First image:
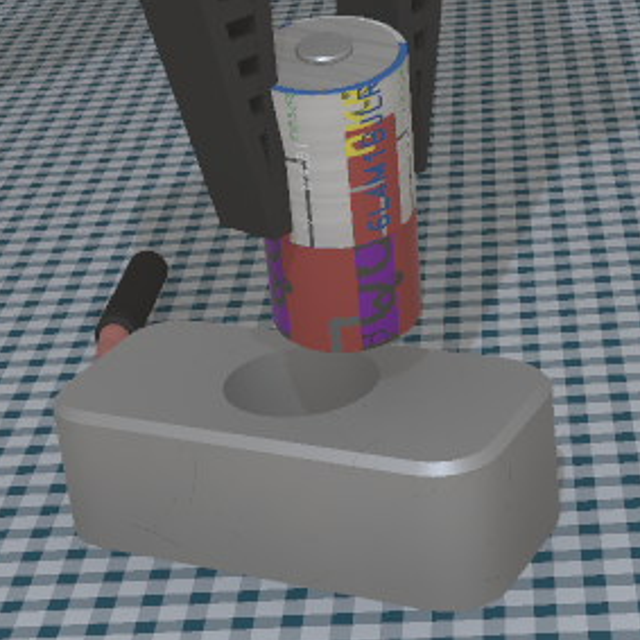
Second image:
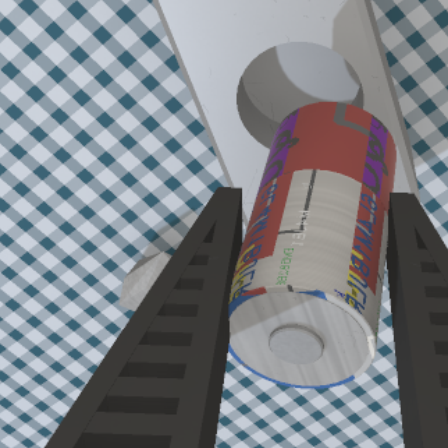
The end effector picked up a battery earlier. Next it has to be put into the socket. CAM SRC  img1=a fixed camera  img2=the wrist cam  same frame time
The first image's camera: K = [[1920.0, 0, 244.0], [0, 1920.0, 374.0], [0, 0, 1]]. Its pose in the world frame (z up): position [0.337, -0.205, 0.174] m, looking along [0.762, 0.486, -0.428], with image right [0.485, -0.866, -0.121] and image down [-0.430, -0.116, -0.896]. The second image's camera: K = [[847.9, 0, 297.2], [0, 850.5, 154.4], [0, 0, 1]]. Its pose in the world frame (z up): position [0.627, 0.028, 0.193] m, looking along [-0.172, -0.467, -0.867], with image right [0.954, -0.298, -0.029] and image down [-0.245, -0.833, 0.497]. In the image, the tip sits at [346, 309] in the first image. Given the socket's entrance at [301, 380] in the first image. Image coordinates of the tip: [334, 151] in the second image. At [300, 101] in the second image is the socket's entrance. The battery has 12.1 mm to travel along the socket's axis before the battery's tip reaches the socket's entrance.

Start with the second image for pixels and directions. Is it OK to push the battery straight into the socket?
No. Tilt the battery's rear end 7° right and 9° toward the camera, pivoting on its tip. Shift the battery 7.6 mm left and 5.6 mm toward the camera. Then guide it straight in.
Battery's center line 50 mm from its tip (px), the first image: [324, 52]
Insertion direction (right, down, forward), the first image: [0.12, 0.90, 0.43]
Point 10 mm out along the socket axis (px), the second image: [298, 122]
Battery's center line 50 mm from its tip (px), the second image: [296, 341]
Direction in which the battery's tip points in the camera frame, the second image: [0.16, -0.62, 0.77]
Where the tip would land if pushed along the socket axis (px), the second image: [333, 124]
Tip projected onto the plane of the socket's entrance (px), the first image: [353, 372]

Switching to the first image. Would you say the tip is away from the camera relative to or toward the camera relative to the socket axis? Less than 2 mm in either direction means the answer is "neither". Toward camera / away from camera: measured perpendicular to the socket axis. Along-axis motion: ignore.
neither

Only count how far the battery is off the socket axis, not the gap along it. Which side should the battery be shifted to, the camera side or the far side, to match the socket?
The camera side, 1.0 mm.
